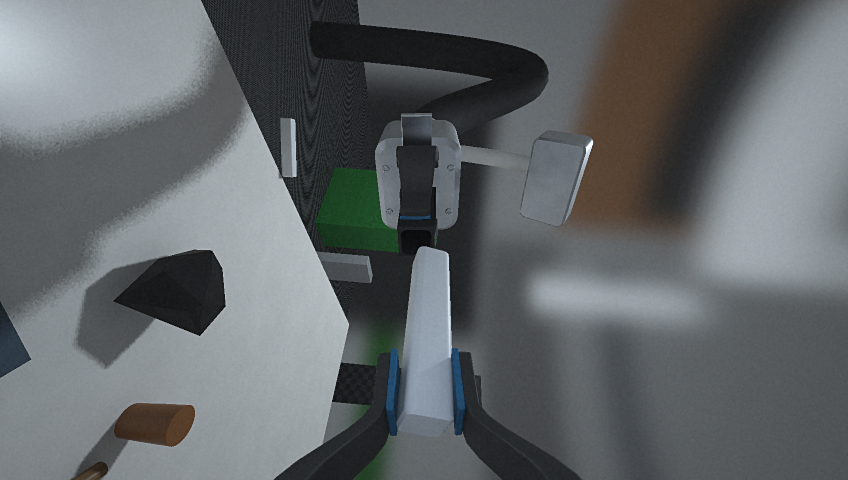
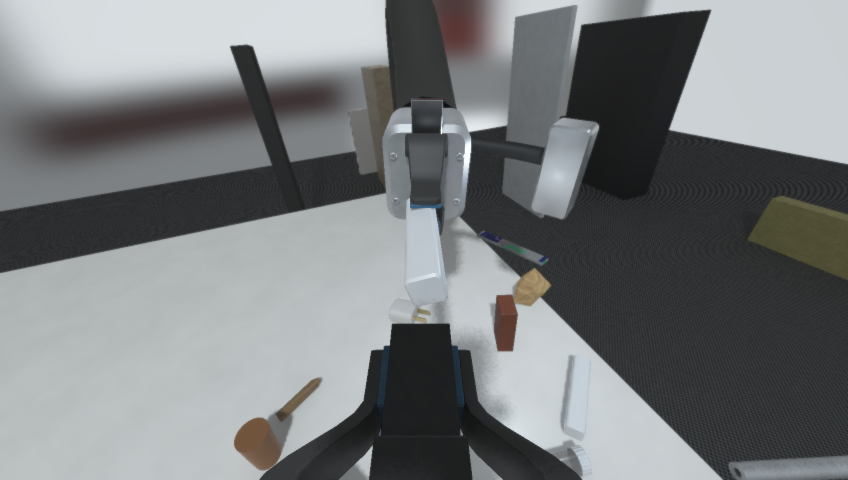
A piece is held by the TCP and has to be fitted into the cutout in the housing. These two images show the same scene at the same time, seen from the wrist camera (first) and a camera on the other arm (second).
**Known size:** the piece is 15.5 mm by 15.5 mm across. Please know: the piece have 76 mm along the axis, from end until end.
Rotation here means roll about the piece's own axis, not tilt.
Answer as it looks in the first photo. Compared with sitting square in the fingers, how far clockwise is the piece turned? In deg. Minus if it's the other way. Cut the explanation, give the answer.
17
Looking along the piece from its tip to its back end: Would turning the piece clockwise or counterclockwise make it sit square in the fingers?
Clockwise
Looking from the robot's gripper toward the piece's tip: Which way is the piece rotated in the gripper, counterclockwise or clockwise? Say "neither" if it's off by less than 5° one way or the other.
Clockwise
